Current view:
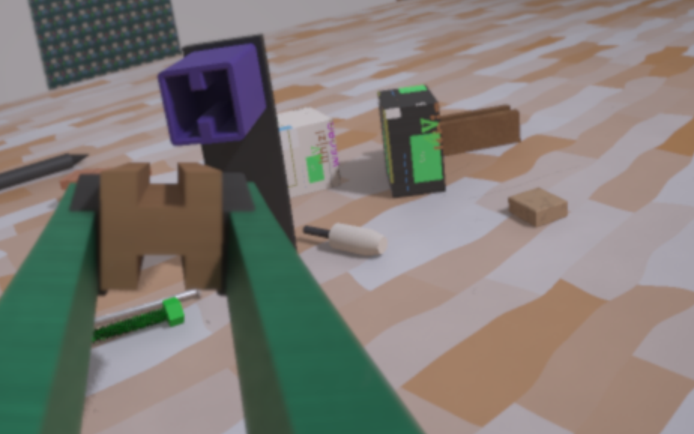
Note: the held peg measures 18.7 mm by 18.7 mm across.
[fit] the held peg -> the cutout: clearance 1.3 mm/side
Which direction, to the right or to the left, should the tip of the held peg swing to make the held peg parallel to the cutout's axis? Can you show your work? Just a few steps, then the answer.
Tip at (163, 196)
50 mm back along its center line: (162, 213)
If it were straight, that would be at (86, 282)
The difference has a component of 69.2 px to the right
At about 4.61 px/mm, that's 69.2 / 4.61 = 15.0 mm
Its rear end leans asin(15.0 / 50) = 17° that way, so its tip points to the left
So: right
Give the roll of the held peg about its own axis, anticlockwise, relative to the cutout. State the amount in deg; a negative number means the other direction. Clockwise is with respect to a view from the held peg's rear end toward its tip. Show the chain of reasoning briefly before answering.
Across its tip, its midline runs from (129, 196) to (197, 196)
Matched to the cutout, that would run from (129, 201) to (197, 191)
So it's rolled about 9° clockwise
So: -9
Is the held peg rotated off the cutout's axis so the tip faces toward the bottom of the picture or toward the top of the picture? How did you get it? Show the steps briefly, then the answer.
Tip at (163, 196)
50 mm back along its center line: (162, 213)
If it were straight, that would be at (86, 282)
The difference has a component of 70.2 px toward the top of the picture
At about 4.34 px/mm, that's 70.2 / 4.34 = 16.2 mm
Its rear end leans asin(16.2 / 50) = 19° that way, so its tip points toward the bottom of the picture
So: down
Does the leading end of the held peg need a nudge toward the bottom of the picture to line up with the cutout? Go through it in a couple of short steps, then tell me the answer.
Tip at (163, 196), cutout at (200, 105)
Gap along the axis ≈ 43.9 mm
Pushed straight in, it lands at (206, 148)
Its miss has a component of 41.9 px toward the bottom of the picture
Scale that way ≈ 2.92 px/mm
Offset = 41.9 / 2.92 = 14.3 mm
So: no
